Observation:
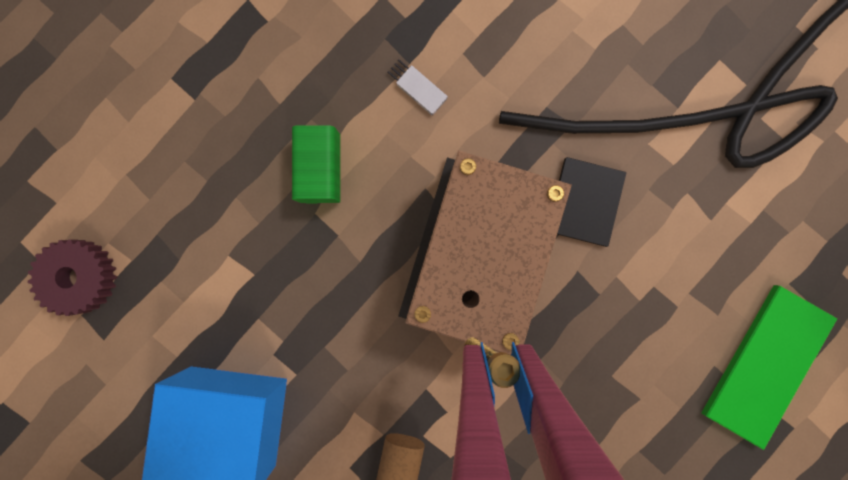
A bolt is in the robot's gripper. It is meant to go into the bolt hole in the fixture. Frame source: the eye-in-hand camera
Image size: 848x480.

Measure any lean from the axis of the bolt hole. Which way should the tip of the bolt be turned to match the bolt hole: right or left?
Right
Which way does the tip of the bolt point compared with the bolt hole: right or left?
Left
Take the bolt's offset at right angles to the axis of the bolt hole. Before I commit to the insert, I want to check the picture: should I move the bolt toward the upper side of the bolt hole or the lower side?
Move it toward the upper side in the picture.
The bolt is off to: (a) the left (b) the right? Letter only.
a
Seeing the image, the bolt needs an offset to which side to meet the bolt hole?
The right
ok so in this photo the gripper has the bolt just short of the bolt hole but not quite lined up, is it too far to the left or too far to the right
too far to the left
